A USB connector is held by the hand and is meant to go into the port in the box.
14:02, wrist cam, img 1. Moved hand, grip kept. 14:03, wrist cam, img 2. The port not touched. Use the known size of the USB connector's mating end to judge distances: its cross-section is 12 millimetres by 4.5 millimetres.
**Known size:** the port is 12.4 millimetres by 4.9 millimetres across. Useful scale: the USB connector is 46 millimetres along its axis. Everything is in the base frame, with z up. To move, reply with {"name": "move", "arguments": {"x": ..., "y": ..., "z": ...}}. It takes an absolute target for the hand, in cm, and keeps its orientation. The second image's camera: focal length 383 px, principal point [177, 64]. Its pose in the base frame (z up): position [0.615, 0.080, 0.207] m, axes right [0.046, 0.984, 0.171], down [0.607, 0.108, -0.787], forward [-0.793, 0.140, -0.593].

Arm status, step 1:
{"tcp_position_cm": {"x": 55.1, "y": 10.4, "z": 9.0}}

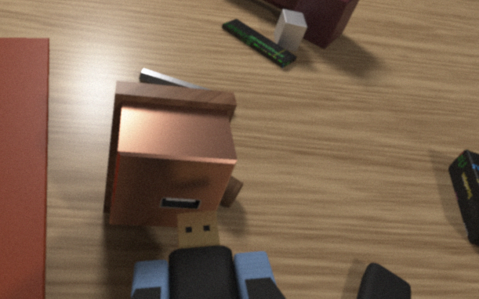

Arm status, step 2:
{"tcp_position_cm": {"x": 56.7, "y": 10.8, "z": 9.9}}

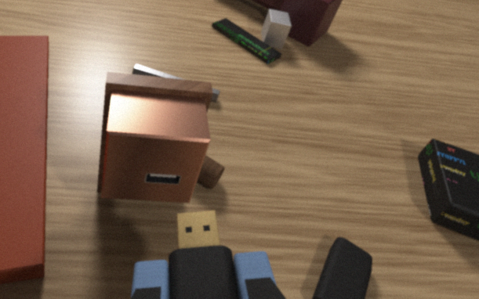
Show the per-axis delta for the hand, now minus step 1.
{"x": 1.6, "y": 0.4, "z": 0.9}
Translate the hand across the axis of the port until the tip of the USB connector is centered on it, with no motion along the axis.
{"name": "move", "arguments": {"x": 56.7, "y": 10.0, "z": 8.7}}
